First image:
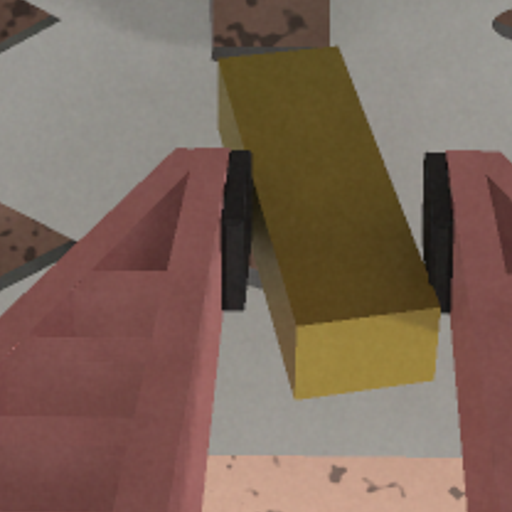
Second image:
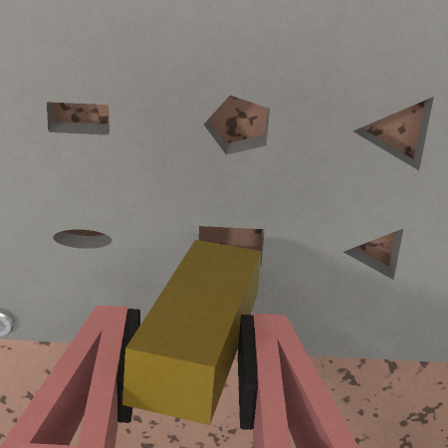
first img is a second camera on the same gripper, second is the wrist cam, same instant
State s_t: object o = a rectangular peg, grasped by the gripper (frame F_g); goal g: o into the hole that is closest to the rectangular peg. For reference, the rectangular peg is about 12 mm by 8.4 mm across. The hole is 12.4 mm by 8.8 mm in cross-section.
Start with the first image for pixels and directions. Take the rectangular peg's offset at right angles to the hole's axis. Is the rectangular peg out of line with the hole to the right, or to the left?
right

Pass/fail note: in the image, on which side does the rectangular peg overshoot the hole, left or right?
Right

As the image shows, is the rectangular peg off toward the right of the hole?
Yes

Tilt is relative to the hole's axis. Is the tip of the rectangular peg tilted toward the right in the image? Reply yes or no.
no

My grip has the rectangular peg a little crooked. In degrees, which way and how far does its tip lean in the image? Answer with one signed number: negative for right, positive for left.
15°

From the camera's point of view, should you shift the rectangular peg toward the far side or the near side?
The near side

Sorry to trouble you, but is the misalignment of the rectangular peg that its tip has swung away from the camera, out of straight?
No

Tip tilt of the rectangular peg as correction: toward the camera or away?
As correction, the tip should be tilted 13° away from the camera.
